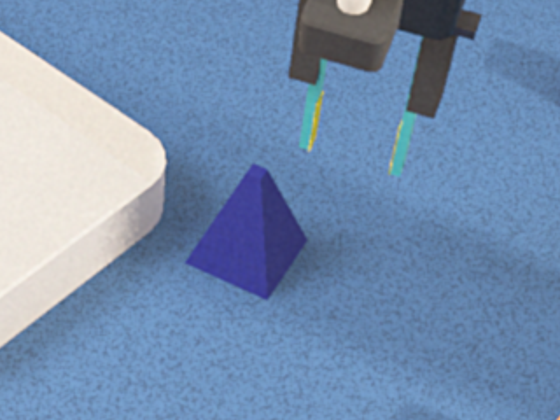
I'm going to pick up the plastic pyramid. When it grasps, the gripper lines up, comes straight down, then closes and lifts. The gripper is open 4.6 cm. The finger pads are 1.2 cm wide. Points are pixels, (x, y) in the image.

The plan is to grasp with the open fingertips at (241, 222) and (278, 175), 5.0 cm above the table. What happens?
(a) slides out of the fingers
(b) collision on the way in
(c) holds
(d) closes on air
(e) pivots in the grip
c
